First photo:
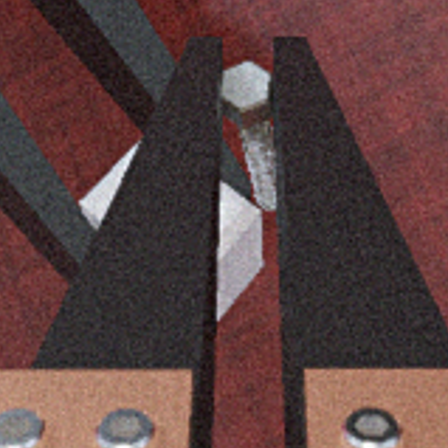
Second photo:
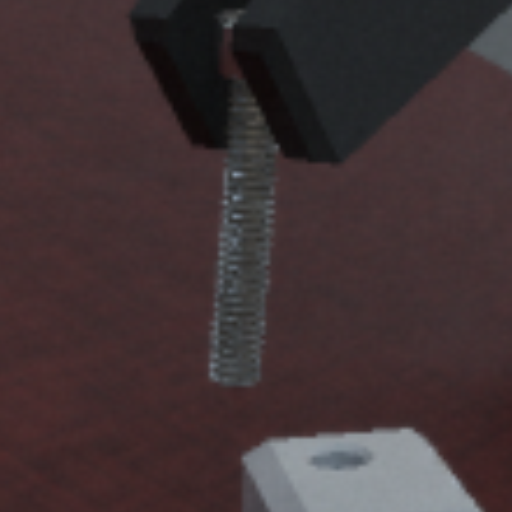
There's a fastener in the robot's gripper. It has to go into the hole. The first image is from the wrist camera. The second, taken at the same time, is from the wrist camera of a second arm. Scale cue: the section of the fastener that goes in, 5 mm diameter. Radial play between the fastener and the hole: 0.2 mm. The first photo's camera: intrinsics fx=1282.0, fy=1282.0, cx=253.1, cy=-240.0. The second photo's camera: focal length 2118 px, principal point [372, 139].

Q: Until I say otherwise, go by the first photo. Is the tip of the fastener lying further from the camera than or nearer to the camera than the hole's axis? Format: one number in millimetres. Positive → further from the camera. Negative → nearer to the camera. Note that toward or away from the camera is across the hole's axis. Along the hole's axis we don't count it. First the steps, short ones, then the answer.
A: The first photo: tip at [271, 197], hole at [196, 211]
The second photo: tip at [234, 379], hole at [337, 455]
Let g be the gap along the axis, d the offset away from the first photo's camera, and s the offset to the right in the first photo
s ≈ 12.7 mm
In the first photo it looks 0.6 mm out along the axis: 0.46 g + 0.89 d - 0.05 s = 0.6
In the second photo it looks 7.4 mm out along the axis: 0.94 g - 0.29 d + 0.2 s = 7.4
Solving: g = 4.8 mm, d = -1.1 mm
=> -1.1
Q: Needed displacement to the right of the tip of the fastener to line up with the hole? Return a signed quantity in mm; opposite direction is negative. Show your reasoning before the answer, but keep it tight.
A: Tip at [271, 197], hole at [196, 211]
Gap along the axis ≈ 4.9 mm
Pushed straight in, it lands at [271, 211]
Its miss has a component of 74.9 px to the right
Scale that way ≈ 5.92 px/mm
Offset = 74.9 / 5.92 = 12.7 mm
=> -12.7
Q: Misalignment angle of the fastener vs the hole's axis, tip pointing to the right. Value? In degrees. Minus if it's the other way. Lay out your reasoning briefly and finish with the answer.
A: Tip at [271, 197]
30 mm back along its center line: [249, 103]
If it were straight, that would be at [269, 99]
The difference has a component of 20.2 px to the left
At about 6.65 px/mm, that's 20.2 / 6.65 = 3.0 mm
Its back end leans asin(3.0 / 30) = 6° that way, so its tip points to the right
=> 6
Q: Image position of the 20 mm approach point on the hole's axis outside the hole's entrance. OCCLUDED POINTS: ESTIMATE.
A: [190, 150]
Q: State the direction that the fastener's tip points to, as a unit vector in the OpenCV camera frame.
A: [0.12, 0.71, 0.70]
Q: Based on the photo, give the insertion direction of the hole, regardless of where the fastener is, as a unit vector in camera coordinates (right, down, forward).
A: [0.02, 0.73, 0.69]
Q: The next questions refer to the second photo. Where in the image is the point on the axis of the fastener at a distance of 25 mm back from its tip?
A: [253, 126]
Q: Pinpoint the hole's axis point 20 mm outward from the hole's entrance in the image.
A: [336, 246]
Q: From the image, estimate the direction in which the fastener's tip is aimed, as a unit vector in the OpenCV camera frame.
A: [-0.09, 0.96, 0.25]
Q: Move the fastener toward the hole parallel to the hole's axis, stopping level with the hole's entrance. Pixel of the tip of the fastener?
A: [235, 427]
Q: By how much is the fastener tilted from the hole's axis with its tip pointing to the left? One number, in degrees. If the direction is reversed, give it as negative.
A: 5
